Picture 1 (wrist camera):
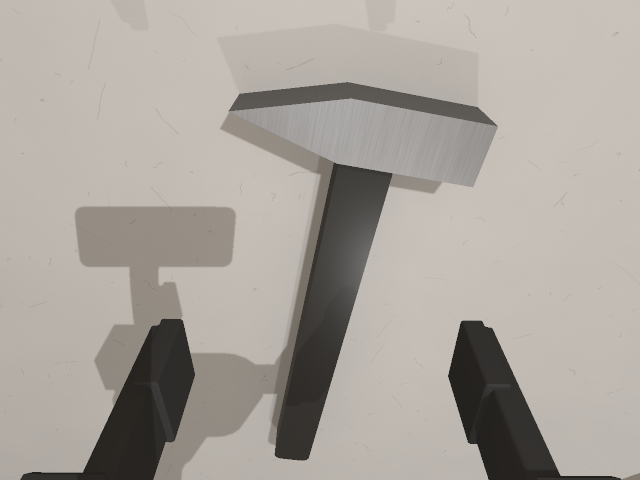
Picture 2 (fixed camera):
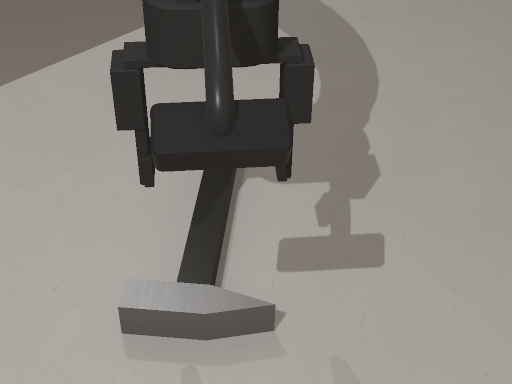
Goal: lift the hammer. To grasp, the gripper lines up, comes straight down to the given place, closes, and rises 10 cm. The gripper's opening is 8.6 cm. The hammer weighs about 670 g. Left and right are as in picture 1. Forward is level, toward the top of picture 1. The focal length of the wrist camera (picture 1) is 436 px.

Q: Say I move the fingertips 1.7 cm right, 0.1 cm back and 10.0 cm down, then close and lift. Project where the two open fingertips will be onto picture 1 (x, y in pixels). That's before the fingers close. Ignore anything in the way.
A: [273, 205] and [438, 206]

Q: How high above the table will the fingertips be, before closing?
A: 1.1 cm

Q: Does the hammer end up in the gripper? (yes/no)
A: yes

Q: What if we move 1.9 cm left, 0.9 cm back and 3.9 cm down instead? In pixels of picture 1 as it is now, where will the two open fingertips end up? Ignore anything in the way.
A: [172, 293] and [380, 294]

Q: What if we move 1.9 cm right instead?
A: [247, 348] and [511, 349]

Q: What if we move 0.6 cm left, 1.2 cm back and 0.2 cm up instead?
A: [176, 379] and [432, 380]

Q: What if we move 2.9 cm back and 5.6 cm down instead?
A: [231, 303] and [414, 304]
